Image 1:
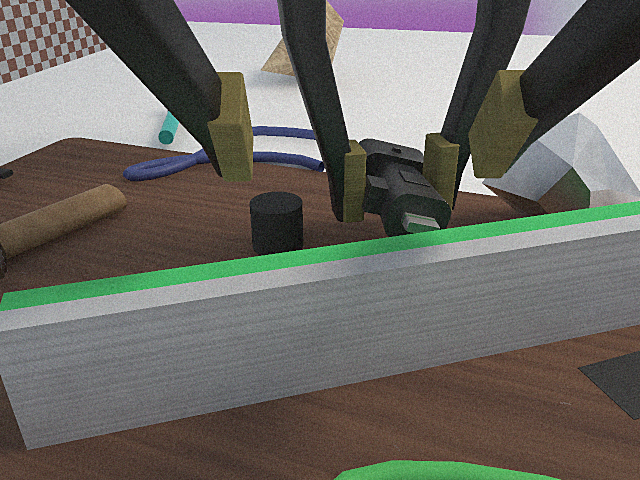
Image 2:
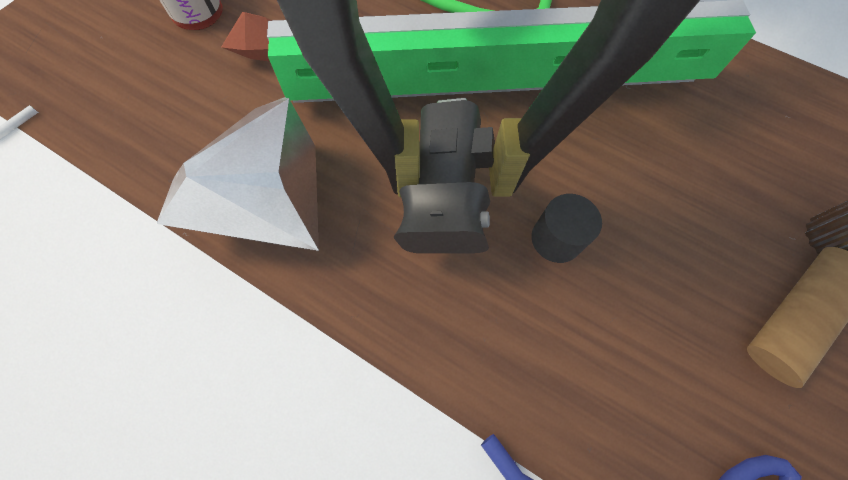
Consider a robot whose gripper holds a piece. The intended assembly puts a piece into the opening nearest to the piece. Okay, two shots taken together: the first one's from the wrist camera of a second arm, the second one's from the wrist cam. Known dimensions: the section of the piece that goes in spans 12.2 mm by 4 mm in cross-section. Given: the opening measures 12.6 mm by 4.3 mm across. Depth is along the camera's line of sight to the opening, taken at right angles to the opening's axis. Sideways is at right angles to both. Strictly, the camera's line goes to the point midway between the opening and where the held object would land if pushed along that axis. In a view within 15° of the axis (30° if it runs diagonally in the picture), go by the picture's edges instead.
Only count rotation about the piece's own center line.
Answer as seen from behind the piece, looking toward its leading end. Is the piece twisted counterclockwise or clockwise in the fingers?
Counterclockwise
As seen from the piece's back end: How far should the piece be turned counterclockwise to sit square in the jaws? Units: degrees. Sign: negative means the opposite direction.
-16
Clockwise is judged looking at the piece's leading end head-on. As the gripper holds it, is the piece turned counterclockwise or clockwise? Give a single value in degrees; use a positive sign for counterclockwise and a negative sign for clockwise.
-16
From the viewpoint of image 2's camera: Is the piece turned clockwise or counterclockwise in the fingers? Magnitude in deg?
16° counterclockwise
